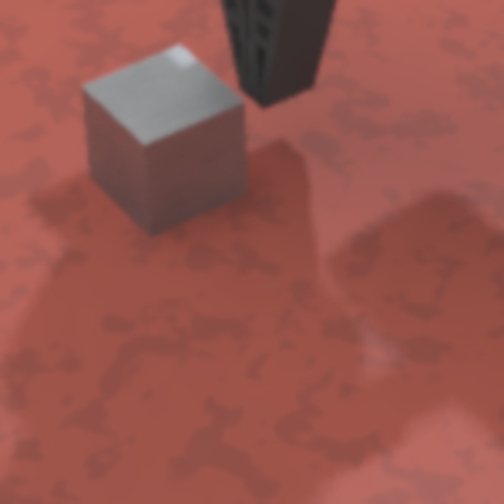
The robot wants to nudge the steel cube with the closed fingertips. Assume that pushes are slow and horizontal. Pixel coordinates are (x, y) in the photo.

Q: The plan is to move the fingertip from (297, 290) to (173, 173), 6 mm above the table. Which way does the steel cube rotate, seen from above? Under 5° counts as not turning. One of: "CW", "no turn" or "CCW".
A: no turn
